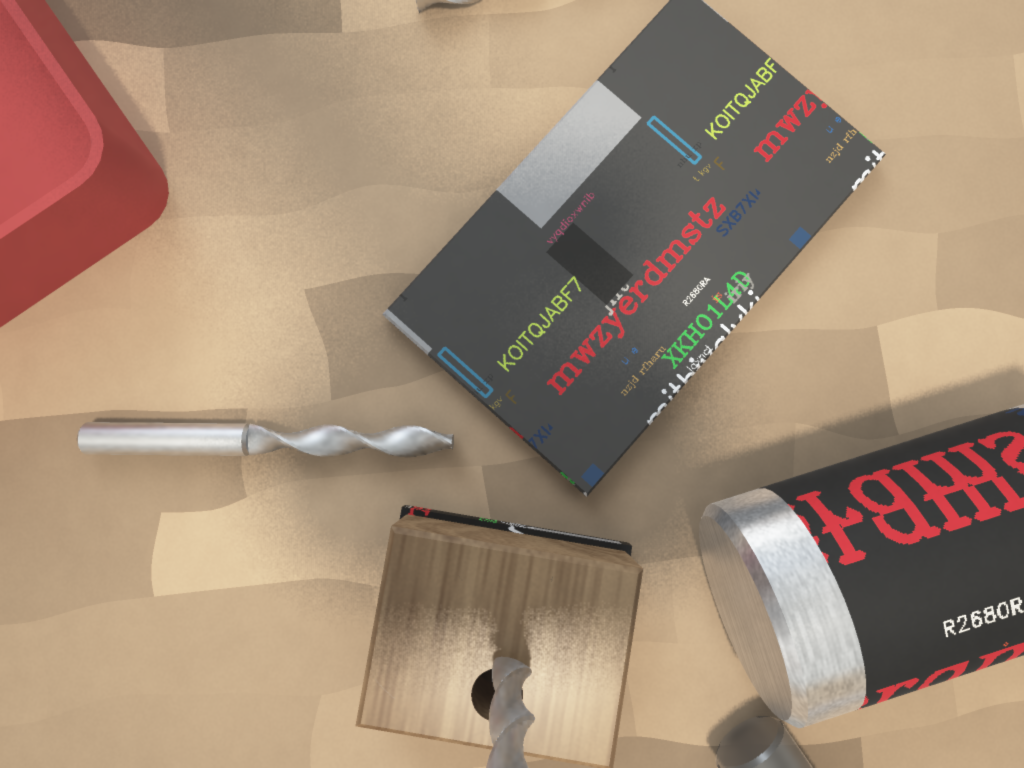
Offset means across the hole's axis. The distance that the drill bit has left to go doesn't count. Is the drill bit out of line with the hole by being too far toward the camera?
Yes

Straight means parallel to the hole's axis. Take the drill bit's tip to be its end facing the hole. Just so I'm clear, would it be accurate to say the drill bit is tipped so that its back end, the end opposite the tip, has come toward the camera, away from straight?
No

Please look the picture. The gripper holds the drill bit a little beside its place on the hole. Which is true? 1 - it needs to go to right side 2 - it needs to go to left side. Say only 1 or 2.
2

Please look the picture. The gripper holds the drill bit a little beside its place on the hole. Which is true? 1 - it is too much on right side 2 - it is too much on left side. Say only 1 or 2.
1
